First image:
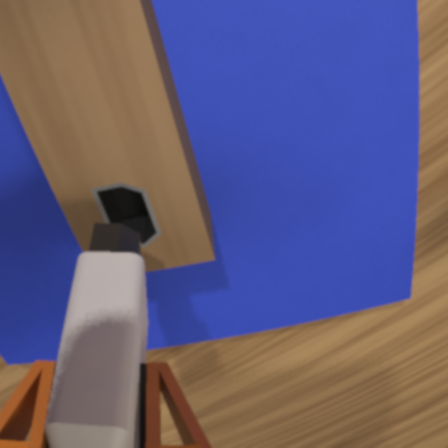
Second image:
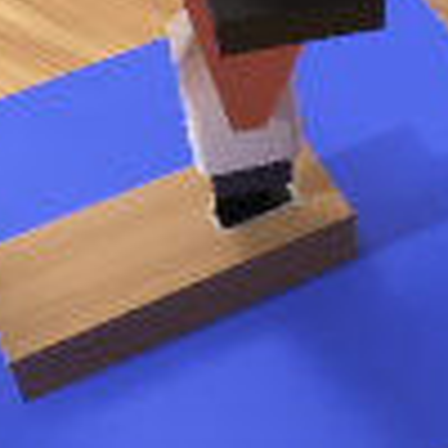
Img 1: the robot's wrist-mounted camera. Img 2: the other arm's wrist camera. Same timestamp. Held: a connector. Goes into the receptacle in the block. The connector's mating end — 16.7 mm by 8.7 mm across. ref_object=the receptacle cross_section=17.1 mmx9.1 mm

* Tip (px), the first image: (119, 254)
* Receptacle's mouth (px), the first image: (129, 217)
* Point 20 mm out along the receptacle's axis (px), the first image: (124, 288)
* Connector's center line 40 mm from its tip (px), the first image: (97, 431)
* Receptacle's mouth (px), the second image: (251, 200)
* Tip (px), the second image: (251, 175)
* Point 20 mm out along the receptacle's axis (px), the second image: (244, 141)
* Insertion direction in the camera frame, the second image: [0.00, 0.64, 0.77]
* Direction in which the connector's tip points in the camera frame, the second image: [0.03, 0.61, 0.79]
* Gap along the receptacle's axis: 1.05 cm
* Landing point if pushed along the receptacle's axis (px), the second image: (254, 205)
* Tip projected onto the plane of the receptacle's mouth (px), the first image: (122, 218)

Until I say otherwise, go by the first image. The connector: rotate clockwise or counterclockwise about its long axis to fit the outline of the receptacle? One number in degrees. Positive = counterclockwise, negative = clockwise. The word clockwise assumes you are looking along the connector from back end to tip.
14

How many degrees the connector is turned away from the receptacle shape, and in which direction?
14° clockwise

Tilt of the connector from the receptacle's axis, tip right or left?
Right

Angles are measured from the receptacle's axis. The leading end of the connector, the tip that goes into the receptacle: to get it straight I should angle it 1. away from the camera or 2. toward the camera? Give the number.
2

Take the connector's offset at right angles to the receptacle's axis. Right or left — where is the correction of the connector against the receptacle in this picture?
Right

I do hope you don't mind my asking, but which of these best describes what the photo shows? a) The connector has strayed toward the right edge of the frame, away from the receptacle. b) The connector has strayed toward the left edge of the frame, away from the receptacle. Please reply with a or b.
b

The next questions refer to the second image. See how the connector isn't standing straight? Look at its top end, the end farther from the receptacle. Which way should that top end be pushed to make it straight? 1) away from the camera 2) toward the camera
1
